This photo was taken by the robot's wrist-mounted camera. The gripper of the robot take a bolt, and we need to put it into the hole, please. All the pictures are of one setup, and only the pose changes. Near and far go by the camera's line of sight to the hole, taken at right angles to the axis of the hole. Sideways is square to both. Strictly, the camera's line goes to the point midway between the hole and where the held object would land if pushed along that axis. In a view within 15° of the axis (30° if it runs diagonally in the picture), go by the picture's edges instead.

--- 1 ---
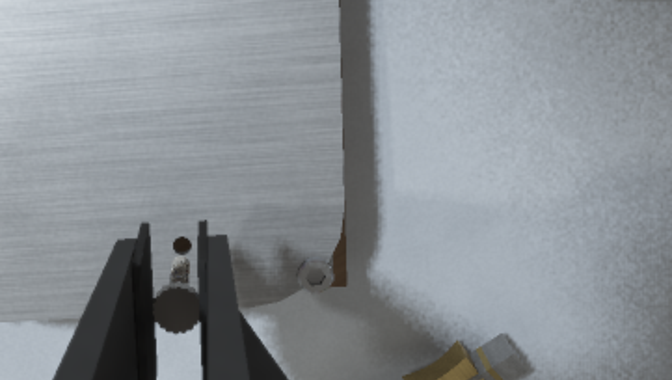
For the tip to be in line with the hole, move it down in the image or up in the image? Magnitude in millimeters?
0 mm
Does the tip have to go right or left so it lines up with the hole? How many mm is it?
0 mm
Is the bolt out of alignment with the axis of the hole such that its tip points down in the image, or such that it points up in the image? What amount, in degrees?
0°
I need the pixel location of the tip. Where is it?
(180, 263)
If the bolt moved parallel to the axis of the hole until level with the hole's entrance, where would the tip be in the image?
(182, 245)
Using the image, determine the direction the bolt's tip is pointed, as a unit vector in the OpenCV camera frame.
[0.05, -0.29, 0.95]

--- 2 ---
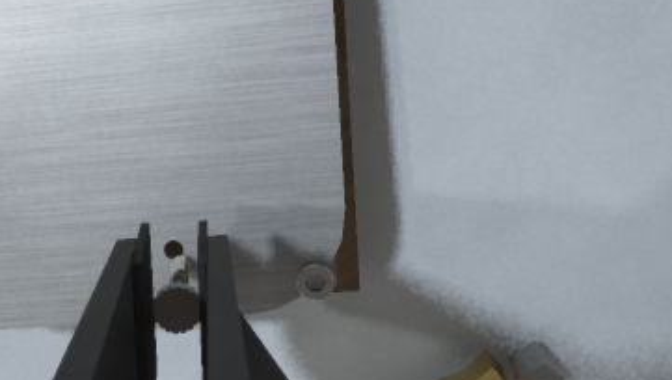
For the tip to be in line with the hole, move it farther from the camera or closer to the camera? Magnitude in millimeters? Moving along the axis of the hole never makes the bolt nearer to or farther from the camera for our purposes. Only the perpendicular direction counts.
1 mm closer
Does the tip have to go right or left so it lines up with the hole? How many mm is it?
2 mm left
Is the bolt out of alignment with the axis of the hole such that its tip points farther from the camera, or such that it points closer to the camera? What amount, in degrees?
3° farther
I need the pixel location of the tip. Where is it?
(180, 263)
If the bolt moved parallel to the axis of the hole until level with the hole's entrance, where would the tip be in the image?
(182, 261)
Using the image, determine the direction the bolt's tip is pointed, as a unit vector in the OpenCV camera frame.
[0.05, -0.29, 0.95]

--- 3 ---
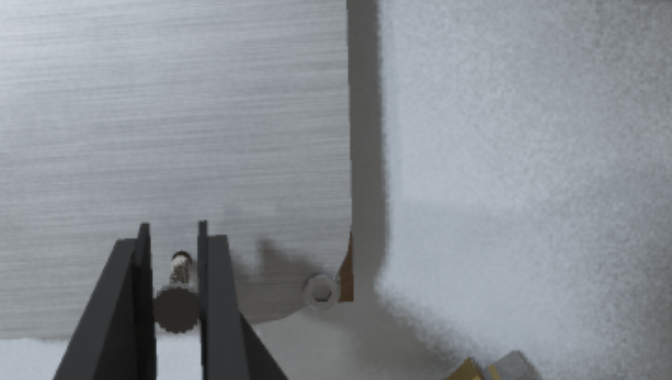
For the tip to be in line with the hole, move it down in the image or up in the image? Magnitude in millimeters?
0 mm
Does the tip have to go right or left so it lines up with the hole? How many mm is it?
0 mm
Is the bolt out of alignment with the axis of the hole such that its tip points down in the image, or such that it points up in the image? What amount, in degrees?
0°
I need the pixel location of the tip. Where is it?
(180, 264)
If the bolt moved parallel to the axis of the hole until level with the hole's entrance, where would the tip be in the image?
(181, 259)
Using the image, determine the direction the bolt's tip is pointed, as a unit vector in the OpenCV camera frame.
[0.05, -0.29, 0.96]

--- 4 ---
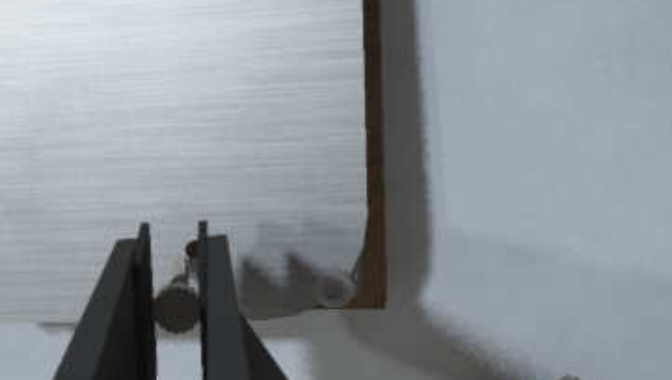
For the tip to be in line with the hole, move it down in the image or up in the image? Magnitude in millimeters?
2 mm up
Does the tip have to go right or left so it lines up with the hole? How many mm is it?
2 mm right
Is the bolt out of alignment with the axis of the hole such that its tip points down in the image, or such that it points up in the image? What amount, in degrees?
4° up
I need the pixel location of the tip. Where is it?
(180, 263)
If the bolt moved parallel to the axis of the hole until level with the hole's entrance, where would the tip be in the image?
(184, 260)
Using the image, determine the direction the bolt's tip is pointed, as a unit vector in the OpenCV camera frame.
[0.05, -0.29, 0.95]

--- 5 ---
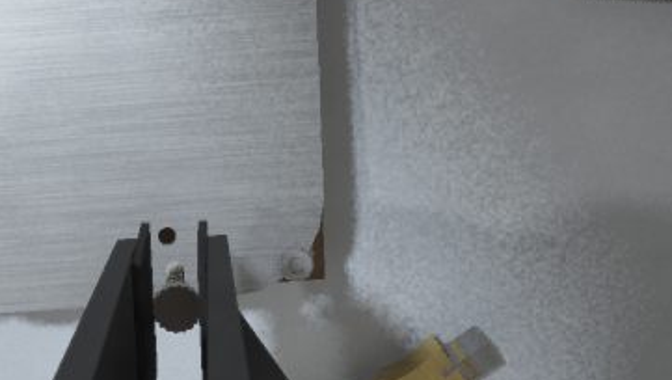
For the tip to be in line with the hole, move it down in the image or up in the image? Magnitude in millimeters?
2 mm up
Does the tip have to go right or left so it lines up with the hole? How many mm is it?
1 mm left
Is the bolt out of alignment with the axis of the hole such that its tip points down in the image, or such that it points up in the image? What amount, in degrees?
0°
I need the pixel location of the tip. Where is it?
(174, 269)
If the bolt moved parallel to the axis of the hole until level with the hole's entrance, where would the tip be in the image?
(173, 247)
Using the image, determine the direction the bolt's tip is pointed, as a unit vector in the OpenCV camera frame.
[0.01, -0.25, 0.97]

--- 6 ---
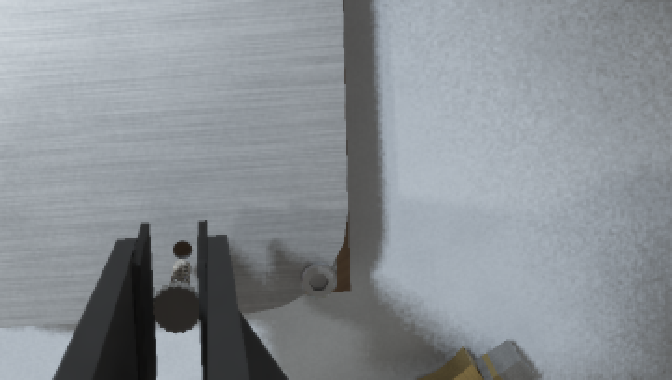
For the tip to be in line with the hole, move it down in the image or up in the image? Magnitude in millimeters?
1 mm up
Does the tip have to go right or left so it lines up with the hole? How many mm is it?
0 mm
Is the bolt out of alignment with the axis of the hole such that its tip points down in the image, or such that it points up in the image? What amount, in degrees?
1° down
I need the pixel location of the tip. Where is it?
(182, 267)
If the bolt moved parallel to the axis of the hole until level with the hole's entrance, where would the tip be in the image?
(183, 255)
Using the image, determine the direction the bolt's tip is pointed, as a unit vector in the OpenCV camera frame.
[0.06, -0.27, 0.96]

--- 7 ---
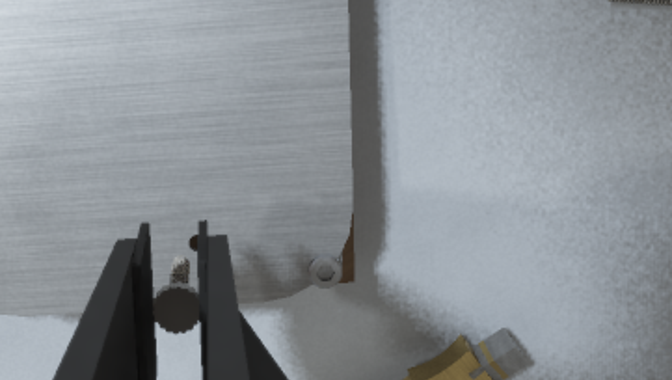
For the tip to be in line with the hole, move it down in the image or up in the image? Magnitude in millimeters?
2 mm down
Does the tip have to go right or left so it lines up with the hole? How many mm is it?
3 mm right
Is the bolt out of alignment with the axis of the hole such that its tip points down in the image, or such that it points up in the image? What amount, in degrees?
0°
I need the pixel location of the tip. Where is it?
(180, 263)
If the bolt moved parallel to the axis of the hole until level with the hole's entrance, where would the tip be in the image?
(183, 234)
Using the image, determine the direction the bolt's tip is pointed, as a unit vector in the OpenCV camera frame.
[0.05, -0.29, 0.95]

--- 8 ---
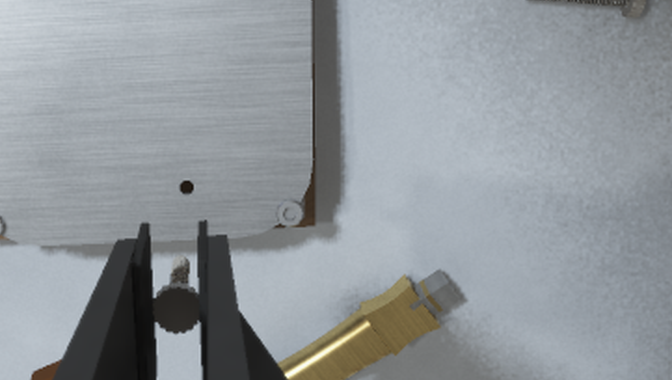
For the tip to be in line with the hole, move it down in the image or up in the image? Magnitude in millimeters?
1 mm down
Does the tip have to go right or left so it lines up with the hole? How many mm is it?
0 mm
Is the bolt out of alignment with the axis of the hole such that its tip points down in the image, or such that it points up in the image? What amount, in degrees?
0°
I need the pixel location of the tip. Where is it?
(180, 263)
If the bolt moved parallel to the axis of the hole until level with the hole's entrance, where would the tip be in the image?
(187, 183)
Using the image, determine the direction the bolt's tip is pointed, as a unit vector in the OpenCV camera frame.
[0.05, -0.29, 0.95]
